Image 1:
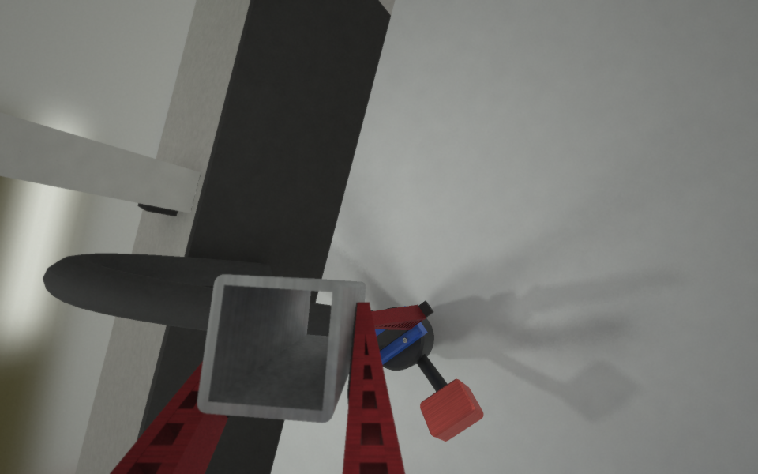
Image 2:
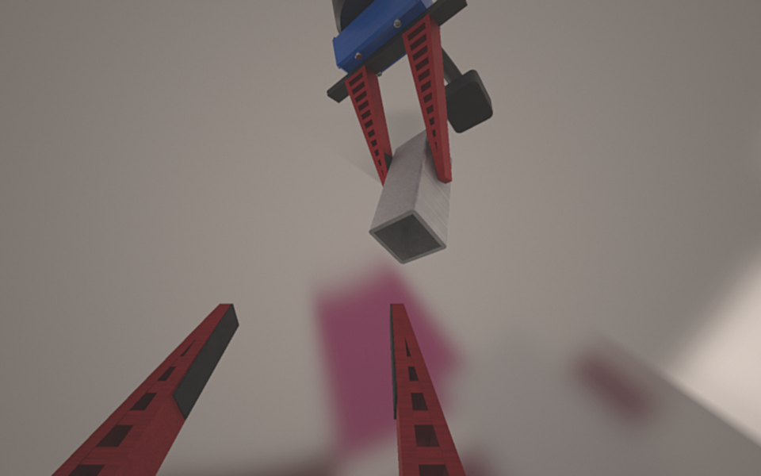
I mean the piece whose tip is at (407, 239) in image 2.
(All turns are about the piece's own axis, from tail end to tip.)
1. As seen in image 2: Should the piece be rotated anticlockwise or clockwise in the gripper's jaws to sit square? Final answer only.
clockwise
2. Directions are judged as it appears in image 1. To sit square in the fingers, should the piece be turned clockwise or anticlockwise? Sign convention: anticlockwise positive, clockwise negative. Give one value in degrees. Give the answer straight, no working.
4
